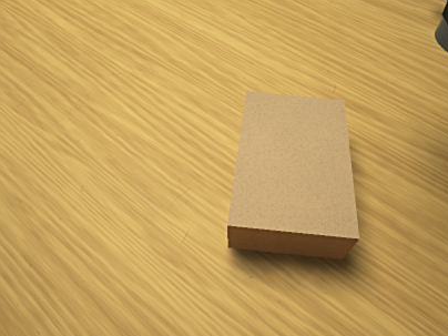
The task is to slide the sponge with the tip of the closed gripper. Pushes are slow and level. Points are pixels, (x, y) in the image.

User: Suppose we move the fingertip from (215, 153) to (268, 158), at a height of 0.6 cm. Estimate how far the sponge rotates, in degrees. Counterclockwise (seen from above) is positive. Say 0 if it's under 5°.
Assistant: -9
